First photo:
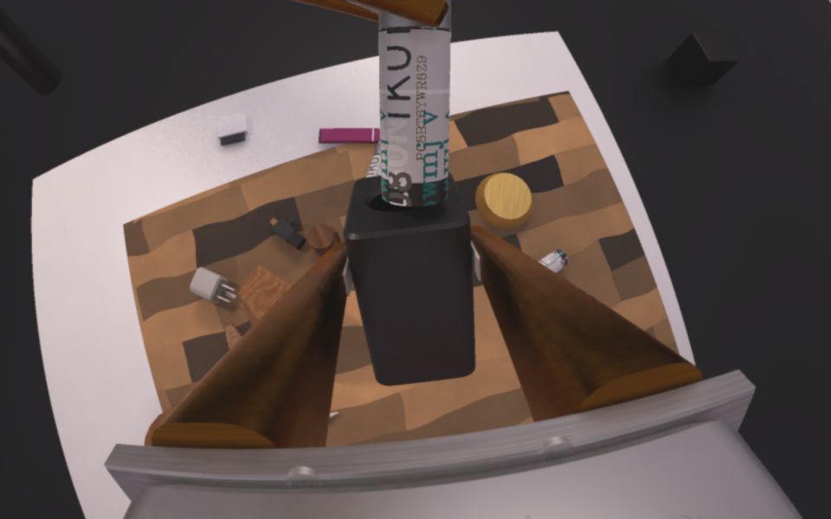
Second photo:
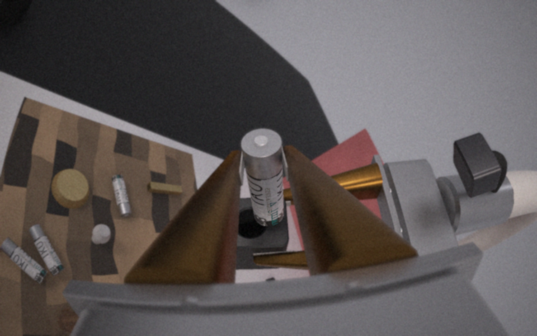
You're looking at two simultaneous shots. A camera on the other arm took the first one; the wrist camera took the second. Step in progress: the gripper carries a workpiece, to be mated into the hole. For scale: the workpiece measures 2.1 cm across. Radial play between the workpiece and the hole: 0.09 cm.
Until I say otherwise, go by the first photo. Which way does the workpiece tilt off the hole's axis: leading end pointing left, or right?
Left

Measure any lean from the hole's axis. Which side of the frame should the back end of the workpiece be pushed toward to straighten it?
Left

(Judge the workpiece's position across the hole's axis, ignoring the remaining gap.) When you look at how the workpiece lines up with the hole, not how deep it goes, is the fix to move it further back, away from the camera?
Yes

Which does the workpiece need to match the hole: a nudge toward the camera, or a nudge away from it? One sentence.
It needs a nudge away from the camera.

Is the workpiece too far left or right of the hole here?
right

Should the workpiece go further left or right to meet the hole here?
left

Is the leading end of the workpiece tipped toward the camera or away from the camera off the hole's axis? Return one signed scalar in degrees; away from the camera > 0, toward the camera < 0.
-4

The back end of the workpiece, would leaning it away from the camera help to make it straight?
No
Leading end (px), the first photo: x=414, y=197
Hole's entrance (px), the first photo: x=400, y=196
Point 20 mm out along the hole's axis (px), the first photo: x=393, y=142
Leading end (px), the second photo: x=268, y=213
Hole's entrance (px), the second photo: x=250, y=222
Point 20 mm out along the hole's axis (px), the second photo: x=248, y=210
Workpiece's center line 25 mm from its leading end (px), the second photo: x=266, y=192
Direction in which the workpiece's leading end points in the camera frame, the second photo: [0.05, 0.65, 0.76]
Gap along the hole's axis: 5 mm
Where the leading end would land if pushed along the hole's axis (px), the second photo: x=268, y=216
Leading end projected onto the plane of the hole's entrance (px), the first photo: x=416, y=210
